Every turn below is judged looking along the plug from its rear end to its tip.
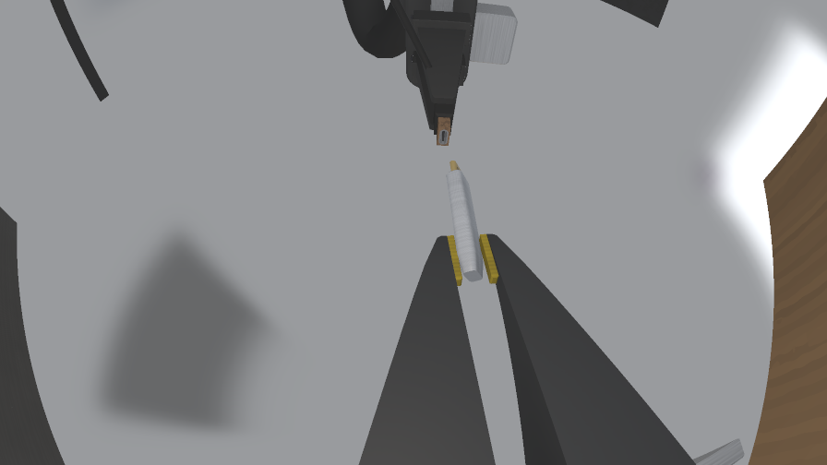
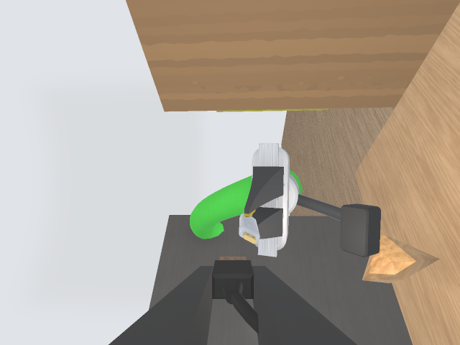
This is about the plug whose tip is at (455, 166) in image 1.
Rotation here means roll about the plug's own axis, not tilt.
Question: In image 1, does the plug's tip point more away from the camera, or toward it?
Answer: Away
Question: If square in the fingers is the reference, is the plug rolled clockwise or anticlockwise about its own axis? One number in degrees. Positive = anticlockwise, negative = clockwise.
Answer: 27.3
